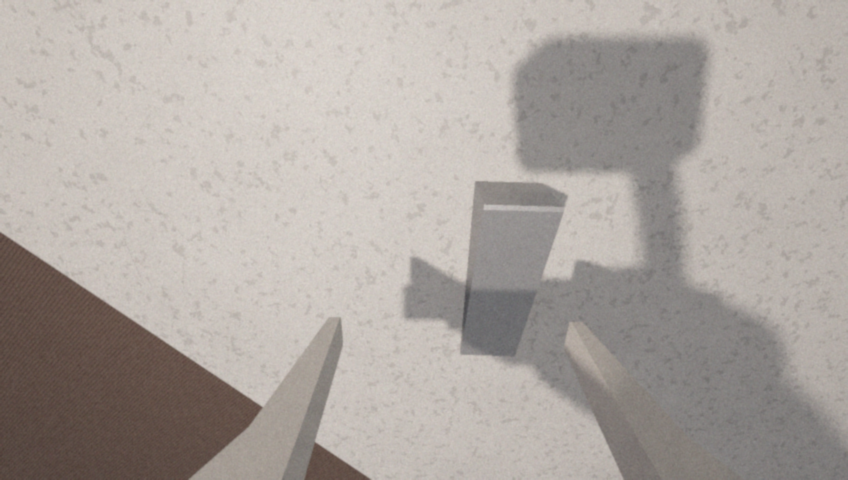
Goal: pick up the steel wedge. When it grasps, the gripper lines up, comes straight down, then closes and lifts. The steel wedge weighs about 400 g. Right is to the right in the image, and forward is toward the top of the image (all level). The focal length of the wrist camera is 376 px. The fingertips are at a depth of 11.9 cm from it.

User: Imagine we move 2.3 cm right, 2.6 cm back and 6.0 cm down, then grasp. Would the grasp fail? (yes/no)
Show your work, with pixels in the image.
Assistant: Open fingertips: (420, 292) and (565, 295)
Their height above the table: 0.8 cm
Way in: clear.
The fingers overlap it by 1.0 cm from their tips.
Width at the pads: 2.9 cm
Once gripped, the pads press on it head-on.
Weight: about 400 g
Center of mass: (503, 263), 1.9 cm horizontally from the middle of where it's gripped
The pads can hold that.
Answer: no
